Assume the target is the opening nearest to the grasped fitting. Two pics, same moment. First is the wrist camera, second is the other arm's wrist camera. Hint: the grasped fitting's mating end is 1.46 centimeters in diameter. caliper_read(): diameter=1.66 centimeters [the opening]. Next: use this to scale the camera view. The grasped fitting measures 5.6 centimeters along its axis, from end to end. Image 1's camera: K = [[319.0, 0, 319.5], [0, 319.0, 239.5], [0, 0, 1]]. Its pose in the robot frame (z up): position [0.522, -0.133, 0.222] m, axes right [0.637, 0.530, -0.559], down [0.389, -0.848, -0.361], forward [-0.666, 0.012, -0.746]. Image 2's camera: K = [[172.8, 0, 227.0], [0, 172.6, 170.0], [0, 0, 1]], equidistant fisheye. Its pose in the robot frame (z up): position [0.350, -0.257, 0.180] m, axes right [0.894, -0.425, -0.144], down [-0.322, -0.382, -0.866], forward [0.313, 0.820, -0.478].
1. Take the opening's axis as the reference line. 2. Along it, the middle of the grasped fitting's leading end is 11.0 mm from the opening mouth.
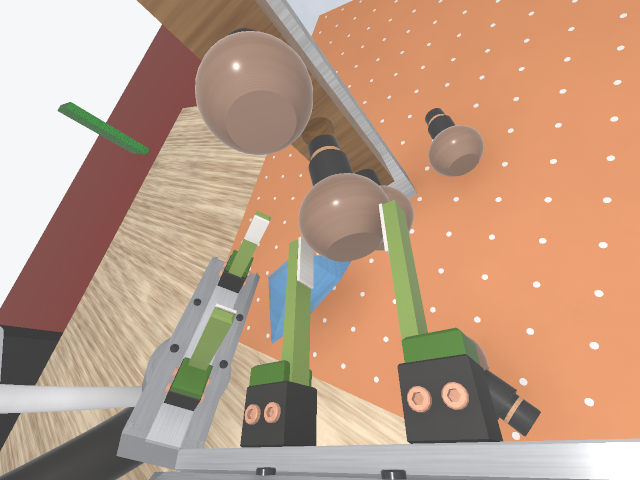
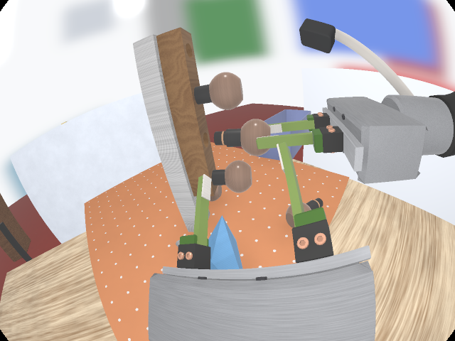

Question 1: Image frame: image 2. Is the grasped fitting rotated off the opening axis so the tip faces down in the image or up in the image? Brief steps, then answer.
Tip at (215, 138)
30 mm back along its center line: (244, 137)
If it were straight, that would be at (244, 135)
The difference has a component of 1.7 px down in the image
At about 0.98 px/mm, that's 1.7 / 0.98 = 1.7 mm
Its tail end leans asin(1.7 / 30) = 3° that way, so its tip points up in the image
Answer: Up

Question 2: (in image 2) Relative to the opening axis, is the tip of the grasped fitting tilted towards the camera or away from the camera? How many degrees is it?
3° away

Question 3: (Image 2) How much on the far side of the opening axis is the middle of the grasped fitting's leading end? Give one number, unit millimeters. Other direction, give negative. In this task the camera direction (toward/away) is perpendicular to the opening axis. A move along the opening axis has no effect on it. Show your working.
Image 2: tip at (215, 138), opening at (205, 139)
Image 1: tip at (322, 146), opening at (317, 132)
Let g be the gap along the axis, d the offset away from image 2's camera, and s the offset downward in image 2
s ≈ -0.3 mm
In image 2 it looks 10.4 mm out along the axis: 0.95 g + 0.31 d = 10.4
In image 1 it looks -0.1 mm across the axis (right is positive): 1.0 d = -0.1
Solving: g = 11.0 mm, d = -0.1 mm
Answer: -0.1
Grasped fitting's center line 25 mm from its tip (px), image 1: (335, 186)
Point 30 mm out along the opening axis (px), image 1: (333, 174)
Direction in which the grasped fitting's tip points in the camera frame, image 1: [-0.21, -0.84, 0.51]
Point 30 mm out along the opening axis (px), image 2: (233, 137)
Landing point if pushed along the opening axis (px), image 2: (205, 139)
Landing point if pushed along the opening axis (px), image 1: (317, 132)
